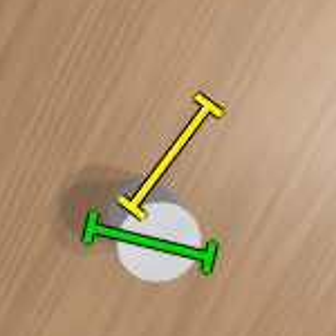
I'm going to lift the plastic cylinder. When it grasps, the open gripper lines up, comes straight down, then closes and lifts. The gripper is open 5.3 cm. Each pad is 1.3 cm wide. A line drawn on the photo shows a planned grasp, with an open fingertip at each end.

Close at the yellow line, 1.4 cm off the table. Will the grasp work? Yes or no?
No
